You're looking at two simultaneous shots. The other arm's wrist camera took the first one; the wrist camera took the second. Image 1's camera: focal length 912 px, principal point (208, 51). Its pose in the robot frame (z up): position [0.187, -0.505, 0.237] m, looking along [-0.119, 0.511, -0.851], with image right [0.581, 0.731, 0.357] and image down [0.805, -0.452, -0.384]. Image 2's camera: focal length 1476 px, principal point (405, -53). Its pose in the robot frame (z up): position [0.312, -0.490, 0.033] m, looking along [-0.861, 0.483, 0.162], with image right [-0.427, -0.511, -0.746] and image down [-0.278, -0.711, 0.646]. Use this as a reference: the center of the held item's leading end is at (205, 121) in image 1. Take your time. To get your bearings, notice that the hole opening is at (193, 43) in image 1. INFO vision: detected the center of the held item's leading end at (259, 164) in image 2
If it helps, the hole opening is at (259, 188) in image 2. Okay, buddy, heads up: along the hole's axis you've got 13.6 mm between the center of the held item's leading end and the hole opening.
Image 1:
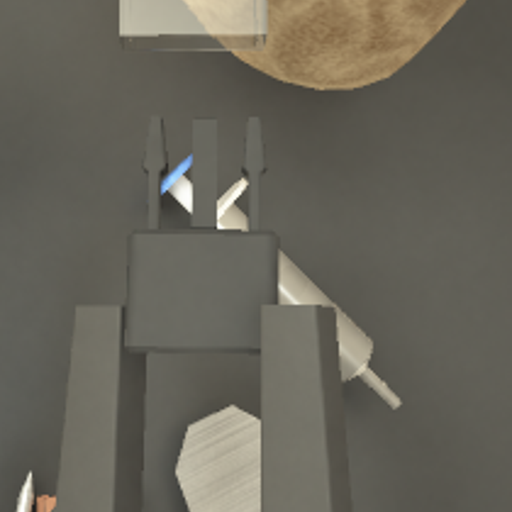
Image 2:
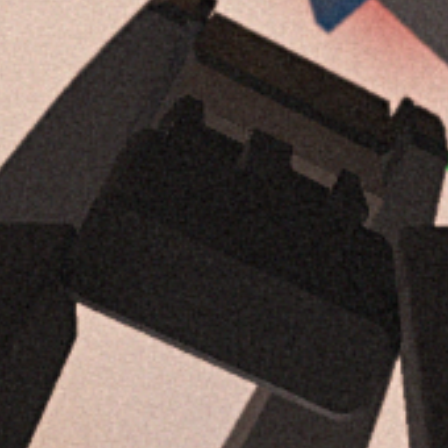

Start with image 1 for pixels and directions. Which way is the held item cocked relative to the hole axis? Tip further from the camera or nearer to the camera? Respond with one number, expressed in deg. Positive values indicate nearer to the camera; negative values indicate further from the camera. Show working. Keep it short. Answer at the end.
If it were straight, the held item would be seen about 78° from end-on
It's seen about 77° from end-on
Its rear end leans 78 - 77 = 1° nearer to the camera, so its tip points further from the camera
Answer: -1

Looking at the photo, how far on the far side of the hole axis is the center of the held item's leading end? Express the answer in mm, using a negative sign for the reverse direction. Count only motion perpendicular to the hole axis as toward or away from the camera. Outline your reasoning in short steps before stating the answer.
Image 1: tip at (205, 121), hole at (193, 43)
Image 2: tip at (259, 164), hole at (259, 188)
Let g be the gap along the axis, d the offset away from image 1's camera, and s the offset to the right in image 1
s ≈ 2.1 mm
In image 1 it looks 14.7 mm out along the axis: 0.96 g + 0.29 d = 14.7
In image 2 it looks -2.5 mm out along the axis: 0.26 g - 0.94 d - 0.23 s = -2.5
Solving: g = 13.5 mm, d = 5.9 mm
Answer: 5.9

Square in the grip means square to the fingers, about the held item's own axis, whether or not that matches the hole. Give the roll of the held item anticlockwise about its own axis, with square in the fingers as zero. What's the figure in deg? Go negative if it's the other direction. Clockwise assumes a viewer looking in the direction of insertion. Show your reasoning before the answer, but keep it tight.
Across its tip, its midline runs from (150, 120) to (259, 121)
Square in the fingers, that would run from (157, 125) to (255, 116)
So it's rolled about 26° clockwise
Answer: -26

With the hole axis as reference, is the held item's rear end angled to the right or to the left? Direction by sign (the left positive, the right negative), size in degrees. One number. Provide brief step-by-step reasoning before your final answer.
Tip at (205, 121)
30 mm back along its center line: (203, 284)
If it were straight, that would be at (207, 284)
The difference has a component of 4.3 px to the left
At about 5.57 px/mm, that's 4.3 / 5.57 = 0.8 mm
Its rear end leans asin(0.8 / 30) = 2° that way, so its tip points to the right
Answer: 2
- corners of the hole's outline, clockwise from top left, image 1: (128, 37), (257, 36), (255, 48), (131, 49)
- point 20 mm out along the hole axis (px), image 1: (194, 149)
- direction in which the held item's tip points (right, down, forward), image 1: [0.01, -0.95, 0.31]
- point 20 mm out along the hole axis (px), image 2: (246, 239)
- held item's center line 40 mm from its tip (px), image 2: (233, 303)
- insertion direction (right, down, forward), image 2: [-0.04, -0.10, 0.99]
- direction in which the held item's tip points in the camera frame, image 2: [-0.05, -0.13, 0.99]
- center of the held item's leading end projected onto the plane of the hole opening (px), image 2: (266, 135)
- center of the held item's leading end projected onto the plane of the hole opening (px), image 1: (204, 52)

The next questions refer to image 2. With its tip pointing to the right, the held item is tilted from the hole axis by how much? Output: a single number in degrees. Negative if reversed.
-1

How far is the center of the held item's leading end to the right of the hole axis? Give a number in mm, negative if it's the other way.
0.9

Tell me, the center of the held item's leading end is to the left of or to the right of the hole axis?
right
